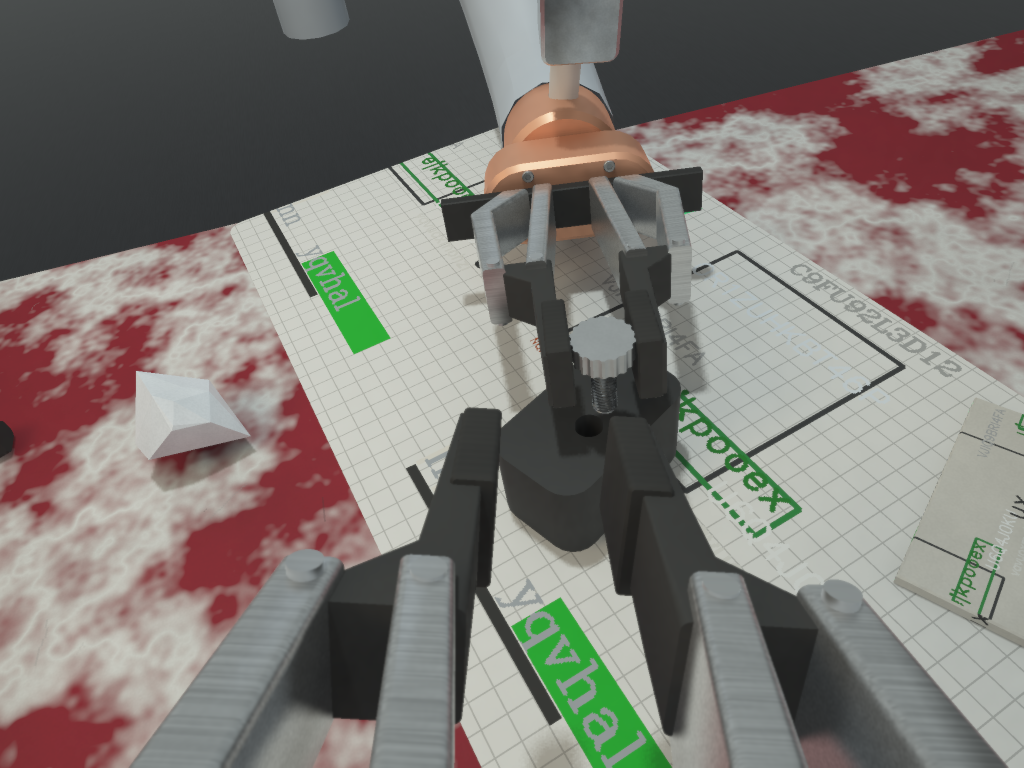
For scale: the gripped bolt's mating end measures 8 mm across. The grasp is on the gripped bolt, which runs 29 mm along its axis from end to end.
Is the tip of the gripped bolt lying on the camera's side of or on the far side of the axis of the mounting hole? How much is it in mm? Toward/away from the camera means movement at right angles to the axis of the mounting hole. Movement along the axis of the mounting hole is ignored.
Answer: far side, 1.0 mm
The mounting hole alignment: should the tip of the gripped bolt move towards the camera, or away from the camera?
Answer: towards
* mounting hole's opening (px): [588, 425]
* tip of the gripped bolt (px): [604, 405]
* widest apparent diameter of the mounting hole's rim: 29 px
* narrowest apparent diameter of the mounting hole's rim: 22 px
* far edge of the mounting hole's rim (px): [588, 414]
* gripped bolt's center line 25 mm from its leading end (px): [602, 348]
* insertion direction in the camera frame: [0.11, 0.69, 0.71]
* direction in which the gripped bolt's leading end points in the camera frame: [0.11, 0.69, 0.71]
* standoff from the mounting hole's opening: 8.7 mm
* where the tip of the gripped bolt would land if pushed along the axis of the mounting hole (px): [605, 422]
